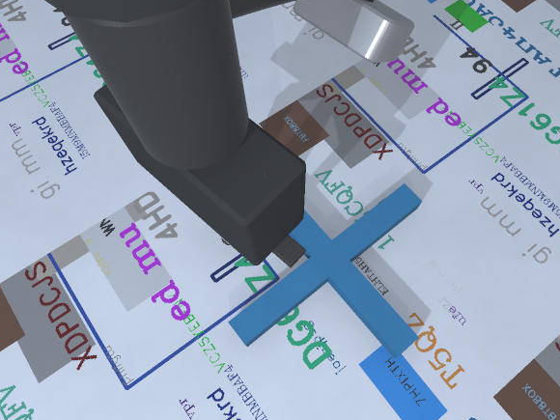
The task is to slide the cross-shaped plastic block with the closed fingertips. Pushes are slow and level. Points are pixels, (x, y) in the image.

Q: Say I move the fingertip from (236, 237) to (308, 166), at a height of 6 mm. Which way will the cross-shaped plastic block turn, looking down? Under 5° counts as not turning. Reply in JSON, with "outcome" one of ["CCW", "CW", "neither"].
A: {"outcome": "CW"}
